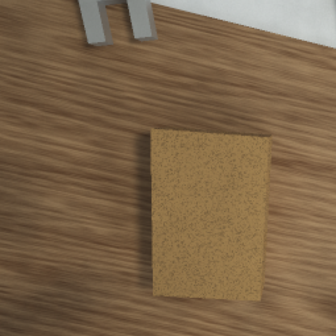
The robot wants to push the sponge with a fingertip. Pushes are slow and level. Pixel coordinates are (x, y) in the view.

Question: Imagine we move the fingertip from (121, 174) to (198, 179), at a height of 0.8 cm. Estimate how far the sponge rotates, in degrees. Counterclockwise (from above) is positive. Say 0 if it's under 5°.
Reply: -18
